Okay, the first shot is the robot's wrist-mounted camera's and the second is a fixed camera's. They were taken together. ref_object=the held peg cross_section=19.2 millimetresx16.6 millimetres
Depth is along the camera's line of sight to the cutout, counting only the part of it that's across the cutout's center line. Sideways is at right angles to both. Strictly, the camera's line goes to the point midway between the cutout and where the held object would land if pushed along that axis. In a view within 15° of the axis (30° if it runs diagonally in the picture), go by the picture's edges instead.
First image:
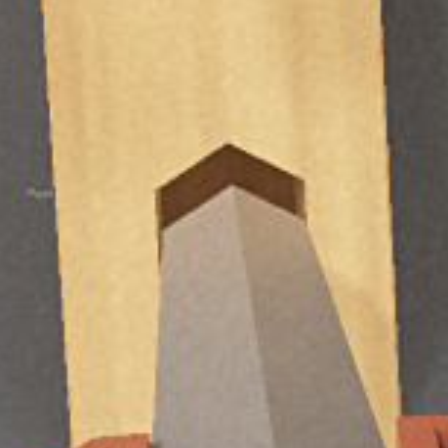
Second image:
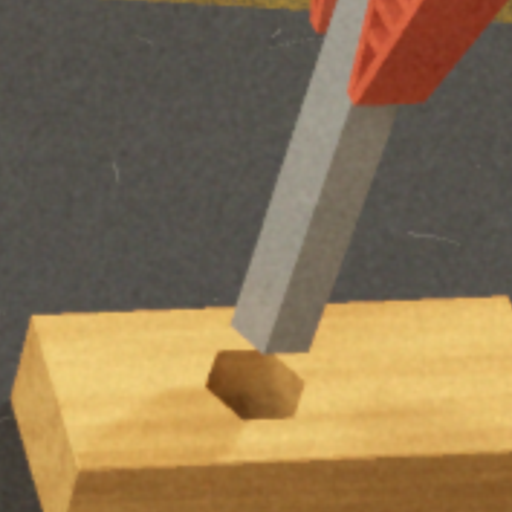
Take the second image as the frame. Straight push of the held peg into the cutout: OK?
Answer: Yes. It's lined up and straight, so guide it straight in.
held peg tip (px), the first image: [236, 266]
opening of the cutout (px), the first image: [232, 227]
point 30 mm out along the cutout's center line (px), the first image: [239, 283]
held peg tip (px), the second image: [274, 323]
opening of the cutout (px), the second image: [255, 384]
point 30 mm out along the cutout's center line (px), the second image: [287, 291]
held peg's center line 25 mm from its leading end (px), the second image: [302, 243]
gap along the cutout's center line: 19.9 mm
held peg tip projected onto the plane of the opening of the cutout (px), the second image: [253, 384]
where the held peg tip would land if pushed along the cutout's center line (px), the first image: [232, 231]
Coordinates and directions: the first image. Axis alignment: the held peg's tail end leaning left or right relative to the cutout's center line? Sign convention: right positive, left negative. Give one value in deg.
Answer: 0
